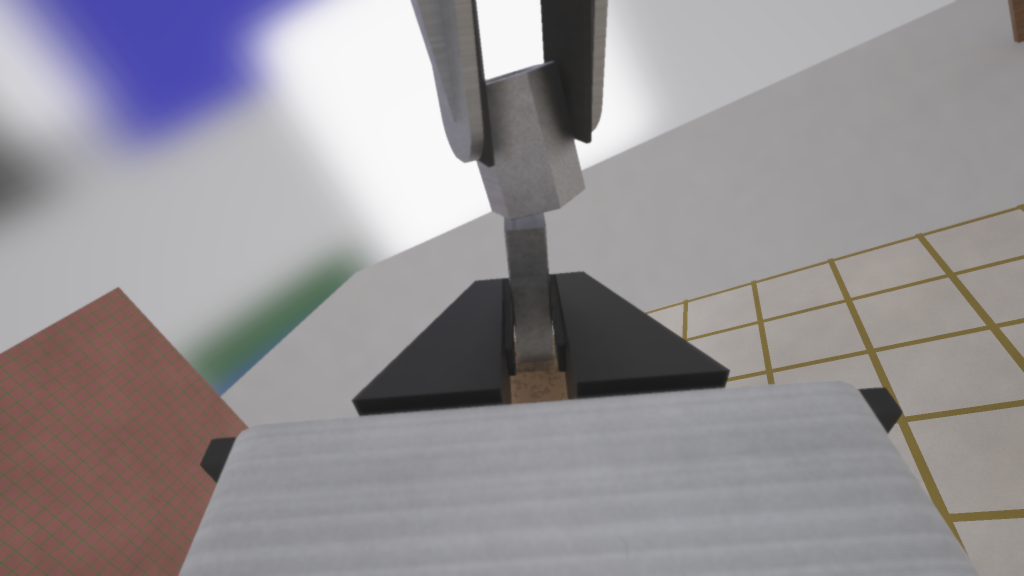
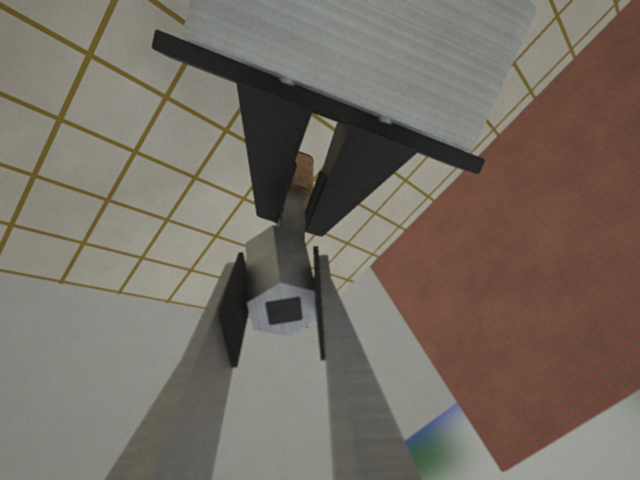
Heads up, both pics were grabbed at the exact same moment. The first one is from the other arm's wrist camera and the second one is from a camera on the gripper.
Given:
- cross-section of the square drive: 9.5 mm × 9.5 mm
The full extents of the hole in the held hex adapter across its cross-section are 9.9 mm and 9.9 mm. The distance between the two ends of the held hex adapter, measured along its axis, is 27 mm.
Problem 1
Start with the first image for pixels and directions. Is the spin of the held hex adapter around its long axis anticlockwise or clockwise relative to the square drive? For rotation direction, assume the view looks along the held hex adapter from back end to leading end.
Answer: Anticlockwise

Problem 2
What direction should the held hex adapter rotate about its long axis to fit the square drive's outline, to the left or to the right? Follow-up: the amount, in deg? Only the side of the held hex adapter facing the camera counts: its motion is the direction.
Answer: Left, 24 degrees

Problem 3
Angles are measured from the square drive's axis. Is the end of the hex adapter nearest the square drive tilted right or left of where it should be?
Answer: right

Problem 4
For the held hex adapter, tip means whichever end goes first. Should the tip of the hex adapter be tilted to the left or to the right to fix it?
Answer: The tip should be tilted to the left.

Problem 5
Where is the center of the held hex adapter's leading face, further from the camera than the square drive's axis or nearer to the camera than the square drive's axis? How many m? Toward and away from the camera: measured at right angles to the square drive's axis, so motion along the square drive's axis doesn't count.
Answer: Further, 0.0008 m

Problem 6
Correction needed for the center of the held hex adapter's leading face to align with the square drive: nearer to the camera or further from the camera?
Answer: Nearer

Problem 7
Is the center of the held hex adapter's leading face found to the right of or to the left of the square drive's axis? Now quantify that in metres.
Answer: Right, 0.0035 m

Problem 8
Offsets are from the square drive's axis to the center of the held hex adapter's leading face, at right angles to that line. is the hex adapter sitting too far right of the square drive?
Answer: yes

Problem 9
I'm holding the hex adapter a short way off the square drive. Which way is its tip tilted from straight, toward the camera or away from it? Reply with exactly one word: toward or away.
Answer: toward

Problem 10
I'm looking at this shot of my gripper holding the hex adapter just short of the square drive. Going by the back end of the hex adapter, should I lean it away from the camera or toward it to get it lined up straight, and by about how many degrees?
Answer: Toward the camera, 3°

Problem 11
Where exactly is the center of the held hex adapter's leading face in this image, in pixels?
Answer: [537, 201]

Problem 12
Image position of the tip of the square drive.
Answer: [524, 221]

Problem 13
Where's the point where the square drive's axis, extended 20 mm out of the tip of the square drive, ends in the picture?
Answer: [516, 133]

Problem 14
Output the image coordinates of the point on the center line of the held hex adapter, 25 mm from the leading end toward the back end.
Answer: [507, 88]

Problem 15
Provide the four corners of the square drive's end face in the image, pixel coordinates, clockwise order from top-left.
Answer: [504, 215], [543, 212], [546, 226], [503, 230]

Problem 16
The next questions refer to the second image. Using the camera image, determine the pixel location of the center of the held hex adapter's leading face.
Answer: [276, 251]

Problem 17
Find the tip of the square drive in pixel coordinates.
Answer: [287, 245]

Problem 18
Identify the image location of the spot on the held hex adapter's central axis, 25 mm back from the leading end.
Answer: [283, 304]

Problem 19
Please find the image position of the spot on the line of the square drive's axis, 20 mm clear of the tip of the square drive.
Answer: [284, 280]

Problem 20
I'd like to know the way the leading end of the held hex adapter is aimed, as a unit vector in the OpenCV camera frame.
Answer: [-0.17, -0.59, 0.79]

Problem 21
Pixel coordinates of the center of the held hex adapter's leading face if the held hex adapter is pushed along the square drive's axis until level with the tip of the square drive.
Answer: [277, 244]

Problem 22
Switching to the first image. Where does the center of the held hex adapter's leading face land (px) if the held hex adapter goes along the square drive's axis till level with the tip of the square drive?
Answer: [539, 218]

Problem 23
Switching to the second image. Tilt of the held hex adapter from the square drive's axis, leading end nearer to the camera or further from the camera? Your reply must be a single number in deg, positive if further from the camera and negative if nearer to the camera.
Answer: -5
